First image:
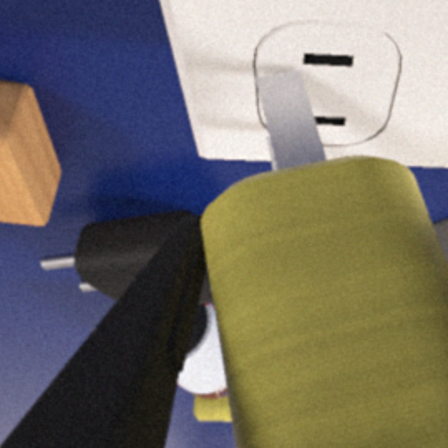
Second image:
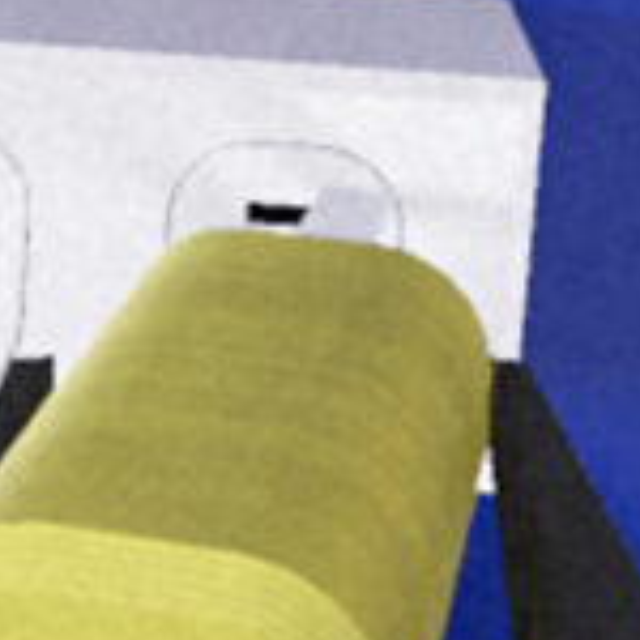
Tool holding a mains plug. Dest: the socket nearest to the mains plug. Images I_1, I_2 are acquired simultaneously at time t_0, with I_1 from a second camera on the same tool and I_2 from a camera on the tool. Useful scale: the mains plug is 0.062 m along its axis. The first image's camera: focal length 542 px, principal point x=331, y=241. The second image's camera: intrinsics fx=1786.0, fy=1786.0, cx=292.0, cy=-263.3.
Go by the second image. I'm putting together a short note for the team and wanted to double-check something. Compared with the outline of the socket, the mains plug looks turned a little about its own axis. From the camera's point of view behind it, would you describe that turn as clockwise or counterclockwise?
Counterclockwise

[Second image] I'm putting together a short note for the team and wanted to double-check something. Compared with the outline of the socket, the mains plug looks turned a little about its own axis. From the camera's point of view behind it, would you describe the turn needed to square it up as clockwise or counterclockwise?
Clockwise

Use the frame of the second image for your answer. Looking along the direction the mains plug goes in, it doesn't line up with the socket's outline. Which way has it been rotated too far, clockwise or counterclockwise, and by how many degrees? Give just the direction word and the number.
counterclockwise 3.6

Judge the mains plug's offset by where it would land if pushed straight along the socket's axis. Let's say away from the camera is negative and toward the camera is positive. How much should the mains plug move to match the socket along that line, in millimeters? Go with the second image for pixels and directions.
-1.7 mm

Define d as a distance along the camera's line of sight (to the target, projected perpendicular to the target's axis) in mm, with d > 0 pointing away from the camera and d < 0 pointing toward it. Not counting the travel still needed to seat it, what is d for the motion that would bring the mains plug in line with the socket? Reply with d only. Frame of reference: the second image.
1.7

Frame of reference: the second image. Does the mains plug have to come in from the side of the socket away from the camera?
No

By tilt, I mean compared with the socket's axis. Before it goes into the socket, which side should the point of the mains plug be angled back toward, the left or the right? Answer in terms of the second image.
It should be angled back toward the left.

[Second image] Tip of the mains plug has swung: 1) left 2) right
2

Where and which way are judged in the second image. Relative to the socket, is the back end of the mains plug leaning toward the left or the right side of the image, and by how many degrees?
Toward the left side, 13.9 degrees

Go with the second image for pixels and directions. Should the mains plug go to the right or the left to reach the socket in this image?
The left
